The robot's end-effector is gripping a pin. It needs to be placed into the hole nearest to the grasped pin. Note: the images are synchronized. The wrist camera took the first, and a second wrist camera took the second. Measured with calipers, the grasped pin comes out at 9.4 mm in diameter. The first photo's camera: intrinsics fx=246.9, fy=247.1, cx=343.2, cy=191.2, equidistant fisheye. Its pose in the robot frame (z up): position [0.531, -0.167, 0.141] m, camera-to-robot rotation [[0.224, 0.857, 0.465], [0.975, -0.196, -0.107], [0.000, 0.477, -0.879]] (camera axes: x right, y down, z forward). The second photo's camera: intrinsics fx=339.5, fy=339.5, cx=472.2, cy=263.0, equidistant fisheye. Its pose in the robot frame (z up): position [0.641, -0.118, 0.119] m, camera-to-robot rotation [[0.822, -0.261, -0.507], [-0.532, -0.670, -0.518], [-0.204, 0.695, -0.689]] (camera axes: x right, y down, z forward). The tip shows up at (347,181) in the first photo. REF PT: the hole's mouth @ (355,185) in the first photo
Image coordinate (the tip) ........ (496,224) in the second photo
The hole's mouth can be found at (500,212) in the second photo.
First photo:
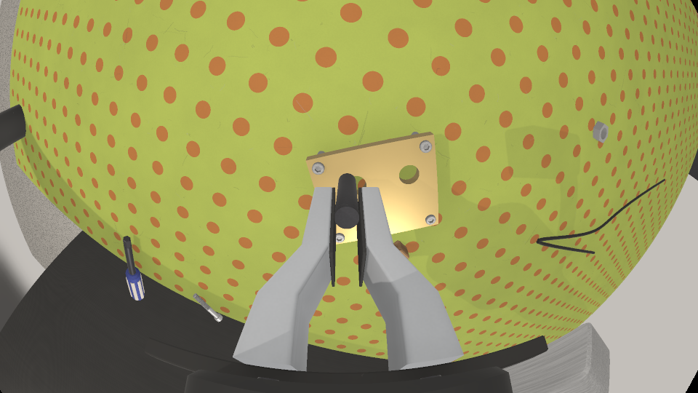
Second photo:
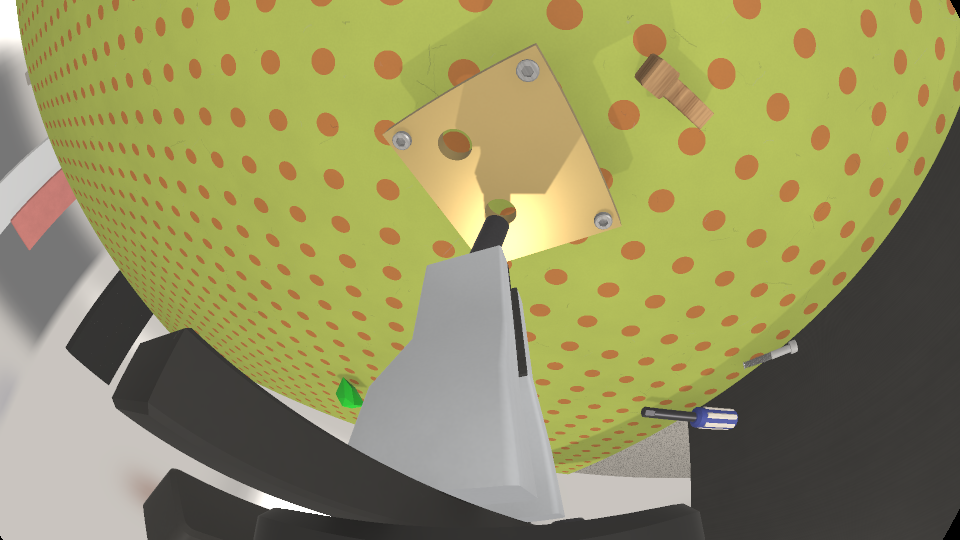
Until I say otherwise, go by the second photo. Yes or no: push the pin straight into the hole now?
No. Swing the pin's rear end 7 degrees right and 5 degrees to the near side, pivoting on its tip. Shift the pin 5.6 mm to the near side. Then push it straight in.
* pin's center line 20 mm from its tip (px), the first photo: (347,195)
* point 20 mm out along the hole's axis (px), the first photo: (357,204)
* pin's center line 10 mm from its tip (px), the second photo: (489,242)
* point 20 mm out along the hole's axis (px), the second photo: (491,248)
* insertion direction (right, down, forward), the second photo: [0.20, -0.70, 0.69]
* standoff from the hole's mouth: 0.8 mm
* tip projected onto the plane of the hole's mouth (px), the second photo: (497,223)
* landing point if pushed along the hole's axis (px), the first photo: (347,180)
